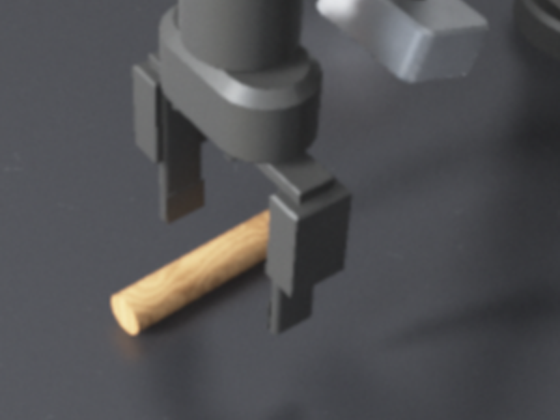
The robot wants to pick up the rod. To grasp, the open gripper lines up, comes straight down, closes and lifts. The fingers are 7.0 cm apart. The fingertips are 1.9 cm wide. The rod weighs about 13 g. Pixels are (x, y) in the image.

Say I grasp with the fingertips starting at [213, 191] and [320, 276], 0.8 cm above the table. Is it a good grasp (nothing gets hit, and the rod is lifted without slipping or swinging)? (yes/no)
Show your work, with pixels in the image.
Way in: clear.
The fingers overlap it by 1.0 cm from their tips.
Width at the pads: 1.7 cm
Once gripped, the pads press on it head-on.
Weight: about 13 g
Center of mass: [206, 268], 3.6 cm horizontally from the middle of where it's gripped
The pads can hold that.
Answer: yes
